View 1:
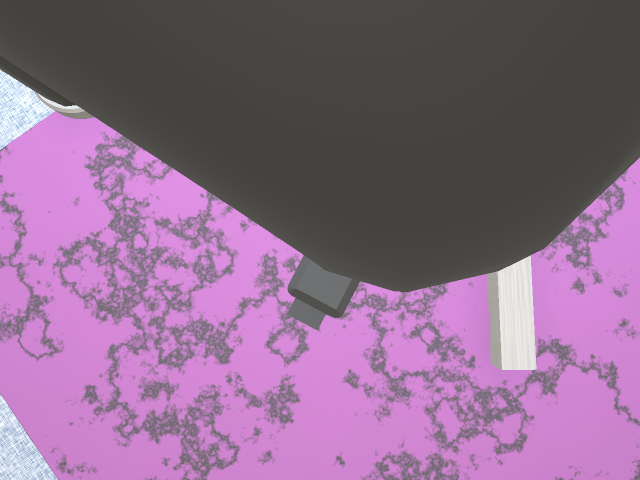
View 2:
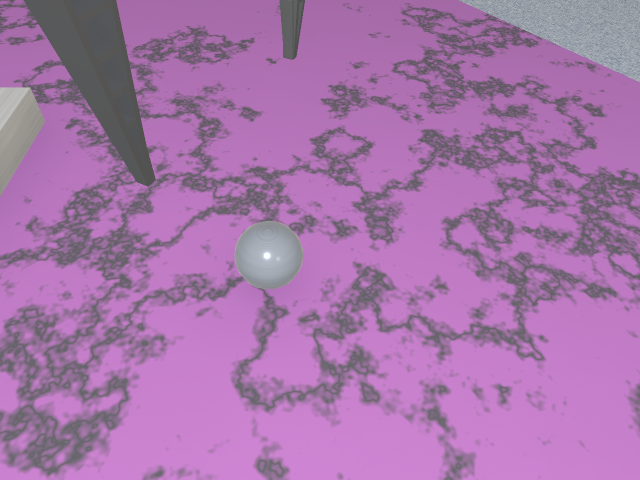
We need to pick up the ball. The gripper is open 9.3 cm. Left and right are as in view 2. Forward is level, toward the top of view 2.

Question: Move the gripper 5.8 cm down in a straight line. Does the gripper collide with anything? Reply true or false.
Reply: false
